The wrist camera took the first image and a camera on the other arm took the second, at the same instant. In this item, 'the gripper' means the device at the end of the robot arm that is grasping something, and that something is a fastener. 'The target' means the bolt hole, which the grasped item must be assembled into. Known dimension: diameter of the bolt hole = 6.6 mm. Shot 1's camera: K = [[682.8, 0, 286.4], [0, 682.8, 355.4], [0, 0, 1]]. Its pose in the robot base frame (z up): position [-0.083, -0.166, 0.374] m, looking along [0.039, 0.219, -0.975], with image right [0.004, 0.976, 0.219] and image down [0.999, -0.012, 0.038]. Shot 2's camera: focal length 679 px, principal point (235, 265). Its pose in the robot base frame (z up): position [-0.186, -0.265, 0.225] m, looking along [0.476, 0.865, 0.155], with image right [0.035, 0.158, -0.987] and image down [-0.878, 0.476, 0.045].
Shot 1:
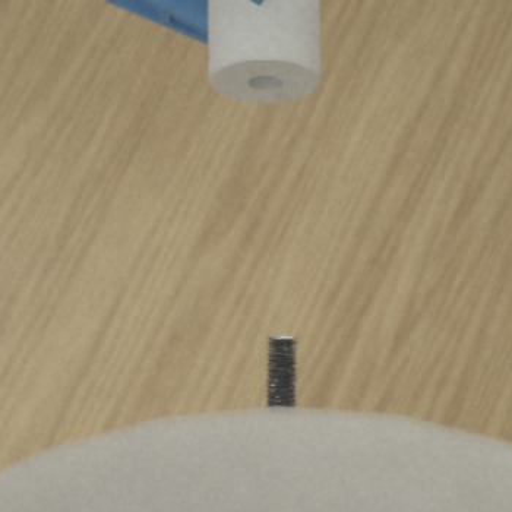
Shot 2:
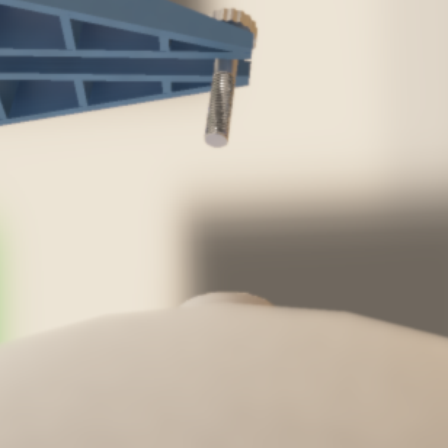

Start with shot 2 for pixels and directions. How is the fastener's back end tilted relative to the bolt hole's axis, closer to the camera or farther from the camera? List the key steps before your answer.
Tip at (216, 140)
20 mm back along its center line: (224, 77)
If it were straight, that would be at (216, 79)
The difference has a component of 1.8 px closer to the camera
At about 2.86 px/mm, that's 1.8 / 2.86 = 0.6 mm
Its back end leans asin(0.6 / 20) = 2° that way, so its tip points farther from the camera
=> Closer

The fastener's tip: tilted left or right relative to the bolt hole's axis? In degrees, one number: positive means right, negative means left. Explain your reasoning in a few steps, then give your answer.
Tip at (216, 140)
20 mm back along its center line: (224, 77)
If it were straight, that would be at (216, 79)
The difference has a component of 8.2 px right
At about 3.95 px/mm, that's 8.2 / 3.95 = 2.1 mm
Its back end leans asin(2.1 / 20) = 6° that way, so its tip points left
=> -6

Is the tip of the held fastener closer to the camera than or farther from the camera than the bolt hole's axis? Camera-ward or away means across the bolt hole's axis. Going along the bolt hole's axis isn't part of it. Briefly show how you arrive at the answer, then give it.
Shot 2: tip at (216, 140), bolt hole at (226, 313)
Shot 1: tip at (282, 335), bolt hole at (264, 83)
Let g be the gap along the axis, d the offset away from shot 2's camera, and s the offset to the right in shot 2
s ≈ -2.2 mm
In shot 2 it looks 41.4 mm out along the axis: 0.91 g - 0.42 d = 41.4
In shot 1 it looks 2.5 mm across the axis (right is positive): 1.0 d - 0.02 s = 2.5
Solving: g = 46.6 mm, d = 2.5 mm
=> Farther
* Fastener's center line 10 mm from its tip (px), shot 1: (281, 390)
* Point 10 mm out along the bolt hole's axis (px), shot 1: (265, 137)
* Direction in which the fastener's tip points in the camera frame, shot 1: [0.02, -1.00, -0.09]
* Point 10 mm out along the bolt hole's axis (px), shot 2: (226, 270)
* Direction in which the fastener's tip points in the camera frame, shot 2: [-0.09, 0.89, -0.46]
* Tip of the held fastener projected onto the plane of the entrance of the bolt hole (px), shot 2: (216, 318)
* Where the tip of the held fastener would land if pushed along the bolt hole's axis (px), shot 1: (278, 78)

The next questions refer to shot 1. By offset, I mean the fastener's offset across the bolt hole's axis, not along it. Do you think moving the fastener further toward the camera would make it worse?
Yes
